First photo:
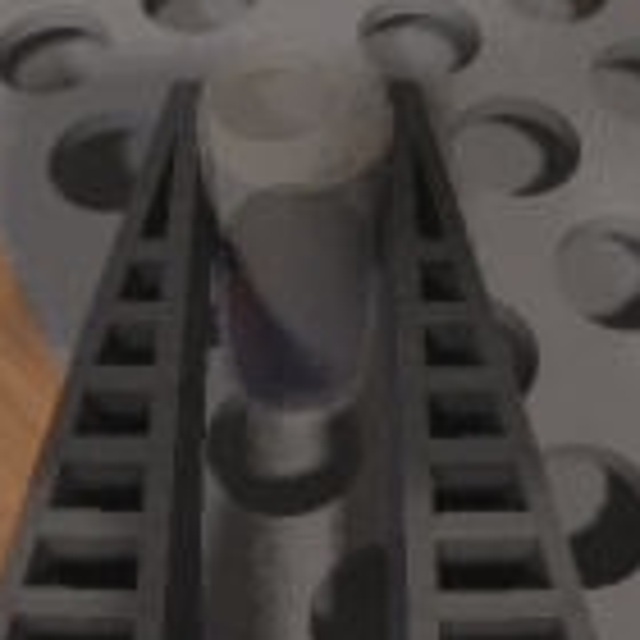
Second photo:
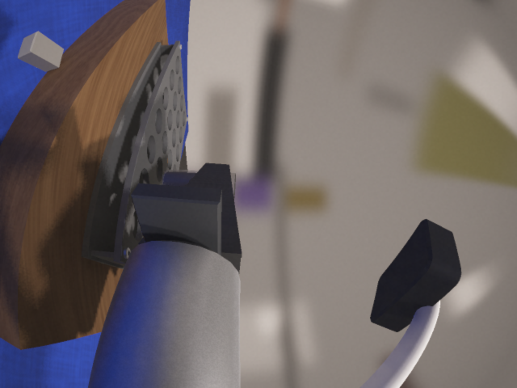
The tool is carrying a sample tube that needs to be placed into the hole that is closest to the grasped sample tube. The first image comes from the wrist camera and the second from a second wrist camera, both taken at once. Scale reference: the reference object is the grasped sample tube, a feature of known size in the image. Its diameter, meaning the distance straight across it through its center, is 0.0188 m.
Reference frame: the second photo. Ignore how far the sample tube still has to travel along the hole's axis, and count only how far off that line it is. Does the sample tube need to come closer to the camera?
Yes.
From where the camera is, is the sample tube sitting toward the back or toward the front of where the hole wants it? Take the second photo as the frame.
back
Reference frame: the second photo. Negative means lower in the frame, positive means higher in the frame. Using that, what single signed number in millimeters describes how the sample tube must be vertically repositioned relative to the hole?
-1.0 mm
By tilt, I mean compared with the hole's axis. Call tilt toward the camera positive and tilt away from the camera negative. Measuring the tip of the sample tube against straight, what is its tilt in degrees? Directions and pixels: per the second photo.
-1.5°
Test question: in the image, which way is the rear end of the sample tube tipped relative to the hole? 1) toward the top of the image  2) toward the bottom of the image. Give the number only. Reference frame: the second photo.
2
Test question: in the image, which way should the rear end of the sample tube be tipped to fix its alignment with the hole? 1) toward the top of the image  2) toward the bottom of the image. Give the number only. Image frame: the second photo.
1
